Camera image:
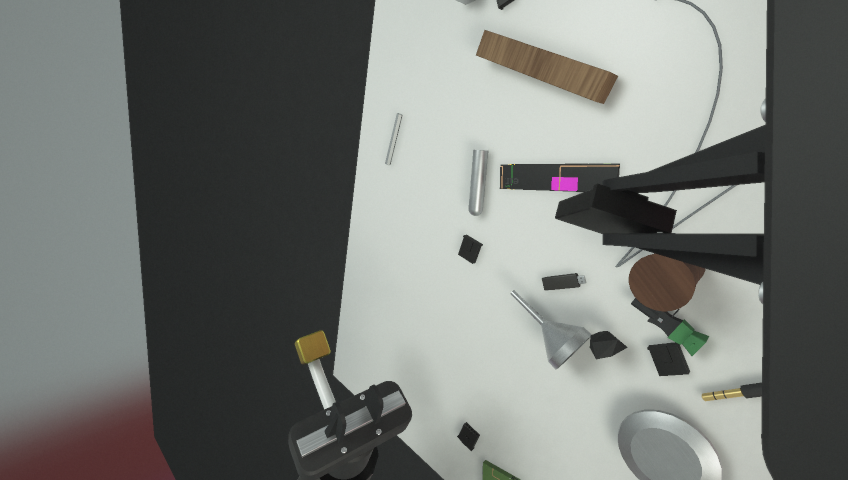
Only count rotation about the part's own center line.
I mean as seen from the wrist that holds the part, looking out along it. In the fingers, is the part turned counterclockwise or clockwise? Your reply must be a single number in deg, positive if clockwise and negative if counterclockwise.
18

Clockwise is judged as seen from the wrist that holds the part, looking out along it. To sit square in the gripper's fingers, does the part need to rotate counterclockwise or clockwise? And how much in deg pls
counterclockwise, 18°

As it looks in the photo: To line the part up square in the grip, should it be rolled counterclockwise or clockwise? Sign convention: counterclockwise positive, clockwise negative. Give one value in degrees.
18

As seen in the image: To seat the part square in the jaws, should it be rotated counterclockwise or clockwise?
counterclockwise
